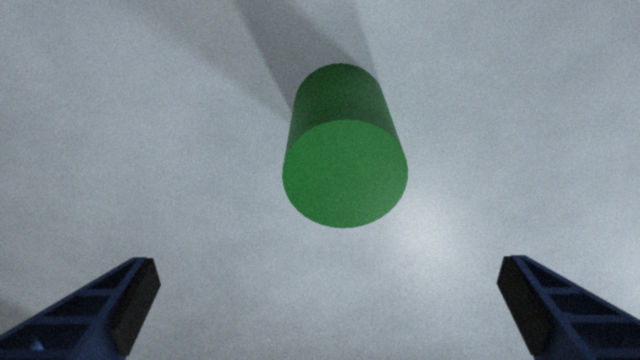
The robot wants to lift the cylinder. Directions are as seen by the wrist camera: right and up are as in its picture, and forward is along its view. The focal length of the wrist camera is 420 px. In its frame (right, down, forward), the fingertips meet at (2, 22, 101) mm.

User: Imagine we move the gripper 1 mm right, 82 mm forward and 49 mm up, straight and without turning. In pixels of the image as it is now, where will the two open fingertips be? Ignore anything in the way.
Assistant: (232, 117) and (420, 115)

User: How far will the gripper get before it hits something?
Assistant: All the way

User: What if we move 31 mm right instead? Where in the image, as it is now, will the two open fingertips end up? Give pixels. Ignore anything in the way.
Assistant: (284, 270) and (627, 269)

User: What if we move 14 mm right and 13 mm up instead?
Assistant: (215, 216) and (557, 214)

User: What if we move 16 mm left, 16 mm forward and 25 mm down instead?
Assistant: (122, 345) and (415, 345)

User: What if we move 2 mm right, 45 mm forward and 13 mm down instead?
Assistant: (214, 279) and (449, 278)

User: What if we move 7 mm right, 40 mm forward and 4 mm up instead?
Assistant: (225, 233) and (470, 231)

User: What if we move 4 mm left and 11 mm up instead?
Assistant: (142, 226) and (483, 224)

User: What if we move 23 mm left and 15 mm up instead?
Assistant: (61, 207) and (401, 205)
